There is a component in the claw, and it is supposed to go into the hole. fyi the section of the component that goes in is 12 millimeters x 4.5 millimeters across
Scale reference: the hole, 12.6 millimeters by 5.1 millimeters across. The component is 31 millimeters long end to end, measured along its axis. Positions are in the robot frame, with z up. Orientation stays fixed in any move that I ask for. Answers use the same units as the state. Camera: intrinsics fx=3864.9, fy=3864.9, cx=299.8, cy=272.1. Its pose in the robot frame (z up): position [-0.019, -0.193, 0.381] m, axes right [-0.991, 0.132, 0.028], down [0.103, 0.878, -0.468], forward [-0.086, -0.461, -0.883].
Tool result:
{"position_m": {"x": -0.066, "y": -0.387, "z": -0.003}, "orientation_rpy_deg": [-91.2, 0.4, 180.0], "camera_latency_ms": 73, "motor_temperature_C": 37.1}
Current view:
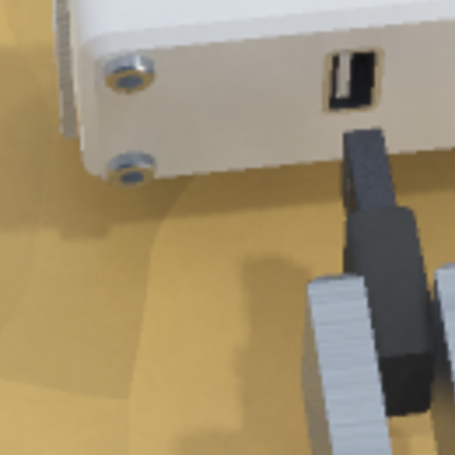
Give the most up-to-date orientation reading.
[-91.2, 0.4, 180.0]
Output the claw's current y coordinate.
-0.387
